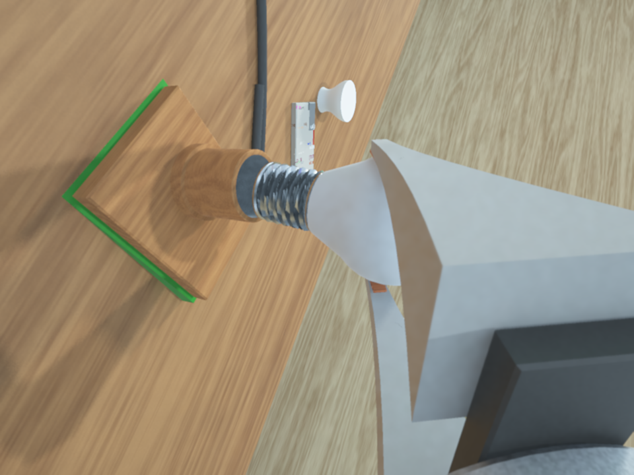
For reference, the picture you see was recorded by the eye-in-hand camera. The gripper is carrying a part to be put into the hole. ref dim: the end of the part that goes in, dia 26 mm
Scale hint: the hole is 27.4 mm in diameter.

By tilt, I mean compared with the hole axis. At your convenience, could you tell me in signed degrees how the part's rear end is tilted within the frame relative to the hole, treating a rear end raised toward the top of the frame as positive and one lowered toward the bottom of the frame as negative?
-7°
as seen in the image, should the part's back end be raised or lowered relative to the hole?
it should be raised.
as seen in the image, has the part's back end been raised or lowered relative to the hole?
it's been lowered.
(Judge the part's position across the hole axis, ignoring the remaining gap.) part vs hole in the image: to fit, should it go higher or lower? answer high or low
high
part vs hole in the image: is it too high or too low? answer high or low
low
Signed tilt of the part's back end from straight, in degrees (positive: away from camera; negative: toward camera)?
+5°
